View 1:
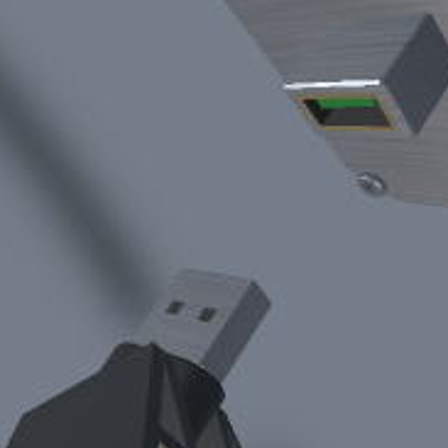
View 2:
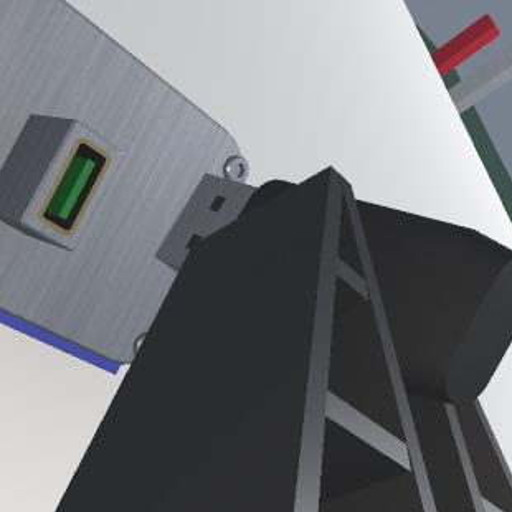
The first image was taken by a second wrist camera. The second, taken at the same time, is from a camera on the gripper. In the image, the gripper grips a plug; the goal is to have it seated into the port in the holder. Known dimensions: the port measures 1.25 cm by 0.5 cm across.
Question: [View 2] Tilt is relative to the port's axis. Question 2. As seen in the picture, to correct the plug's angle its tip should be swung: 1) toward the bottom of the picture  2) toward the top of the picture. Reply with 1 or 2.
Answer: 1

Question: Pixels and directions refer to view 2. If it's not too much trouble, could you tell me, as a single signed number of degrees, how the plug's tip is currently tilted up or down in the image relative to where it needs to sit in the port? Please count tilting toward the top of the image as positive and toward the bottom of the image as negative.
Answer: +3°
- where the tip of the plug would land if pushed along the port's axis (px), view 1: [349, 110]

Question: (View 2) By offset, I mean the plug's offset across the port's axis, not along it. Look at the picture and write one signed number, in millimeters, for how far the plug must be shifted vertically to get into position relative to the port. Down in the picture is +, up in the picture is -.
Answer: -1 mm

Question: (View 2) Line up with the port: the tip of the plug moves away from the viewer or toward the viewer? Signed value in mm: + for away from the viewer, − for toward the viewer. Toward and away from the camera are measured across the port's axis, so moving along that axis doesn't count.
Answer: 0
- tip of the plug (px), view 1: [226, 284]

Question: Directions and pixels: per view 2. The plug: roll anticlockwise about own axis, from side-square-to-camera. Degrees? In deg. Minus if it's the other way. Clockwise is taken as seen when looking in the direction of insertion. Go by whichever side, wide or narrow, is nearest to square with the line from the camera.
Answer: -15
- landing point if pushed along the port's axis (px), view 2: [74, 192]
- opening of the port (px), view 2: [75, 187]
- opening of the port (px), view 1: [346, 112]
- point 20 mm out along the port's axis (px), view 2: [147, 205]
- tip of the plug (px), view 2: [191, 223]
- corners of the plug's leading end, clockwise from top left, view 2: [204, 171], [228, 191], [177, 273], [152, 255]
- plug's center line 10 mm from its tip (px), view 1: [181, 352]

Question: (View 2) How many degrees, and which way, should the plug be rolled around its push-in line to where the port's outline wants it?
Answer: 4° counterclockwise.

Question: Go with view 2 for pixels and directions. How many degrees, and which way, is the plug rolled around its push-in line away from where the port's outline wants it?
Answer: 4° clockwise.

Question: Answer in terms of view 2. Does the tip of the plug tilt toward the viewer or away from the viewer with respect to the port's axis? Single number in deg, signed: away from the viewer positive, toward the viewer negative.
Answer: 0

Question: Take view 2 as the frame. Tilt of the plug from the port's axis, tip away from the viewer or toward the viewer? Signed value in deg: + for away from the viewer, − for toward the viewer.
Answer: 0

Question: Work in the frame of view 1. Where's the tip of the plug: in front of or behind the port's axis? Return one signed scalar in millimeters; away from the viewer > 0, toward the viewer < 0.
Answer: -1

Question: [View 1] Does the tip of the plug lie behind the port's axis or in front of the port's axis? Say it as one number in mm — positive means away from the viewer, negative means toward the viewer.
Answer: -1
